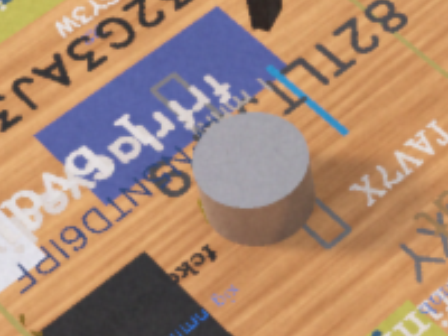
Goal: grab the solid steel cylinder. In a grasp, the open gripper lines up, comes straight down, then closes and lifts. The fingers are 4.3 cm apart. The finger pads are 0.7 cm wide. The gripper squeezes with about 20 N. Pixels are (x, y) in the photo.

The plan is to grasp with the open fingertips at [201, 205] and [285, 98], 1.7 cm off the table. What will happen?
It's held firmly, and lifts cleanly.
